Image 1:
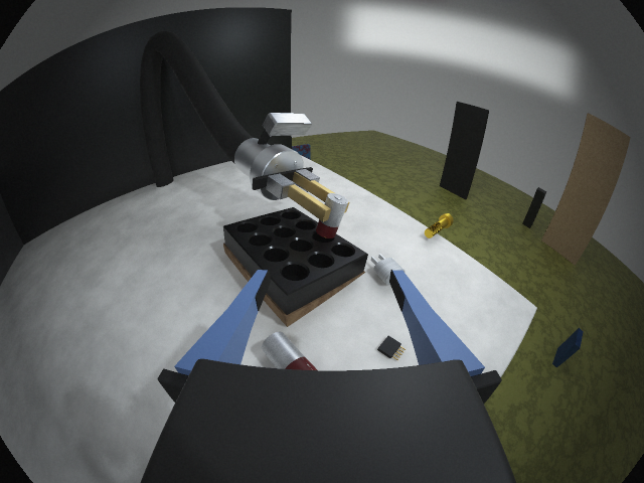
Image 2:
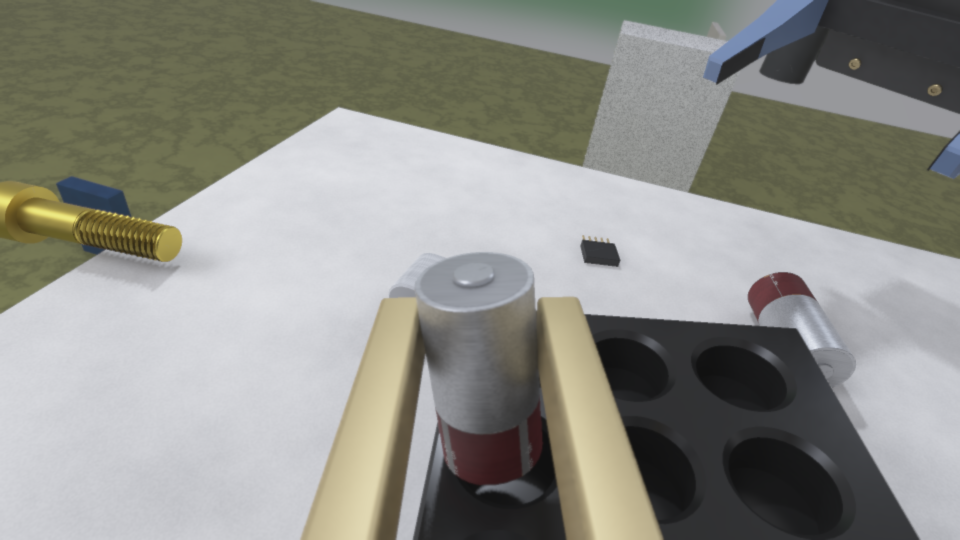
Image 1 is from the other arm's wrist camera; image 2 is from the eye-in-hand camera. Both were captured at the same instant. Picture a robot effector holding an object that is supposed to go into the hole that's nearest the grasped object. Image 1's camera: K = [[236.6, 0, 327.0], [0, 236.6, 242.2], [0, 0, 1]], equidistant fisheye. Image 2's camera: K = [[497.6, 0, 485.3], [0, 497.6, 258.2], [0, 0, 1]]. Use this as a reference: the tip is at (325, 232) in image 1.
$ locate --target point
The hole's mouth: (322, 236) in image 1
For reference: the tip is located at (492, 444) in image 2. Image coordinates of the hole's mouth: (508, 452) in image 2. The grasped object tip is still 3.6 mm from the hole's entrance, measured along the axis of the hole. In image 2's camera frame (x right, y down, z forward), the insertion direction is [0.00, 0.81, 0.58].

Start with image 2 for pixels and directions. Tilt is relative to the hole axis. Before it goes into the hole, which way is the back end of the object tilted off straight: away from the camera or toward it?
The back end is tilted 9° away from the camera.
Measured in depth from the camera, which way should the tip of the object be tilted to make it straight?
Away from the camera
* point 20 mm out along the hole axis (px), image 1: (324, 222)
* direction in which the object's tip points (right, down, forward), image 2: [0.09, 0.89, 0.45]
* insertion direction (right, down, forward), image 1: [-0.13, 0.84, 0.53]
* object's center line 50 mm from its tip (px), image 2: (473, 277)
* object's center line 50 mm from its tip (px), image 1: (338, 198)
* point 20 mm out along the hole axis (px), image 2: (510, 404)
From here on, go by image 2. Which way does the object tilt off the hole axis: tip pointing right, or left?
right
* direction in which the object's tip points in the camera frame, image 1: [-0.30, 0.79, 0.54]
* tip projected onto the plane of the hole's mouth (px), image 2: (492, 452)
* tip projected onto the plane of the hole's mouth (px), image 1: (325, 235)
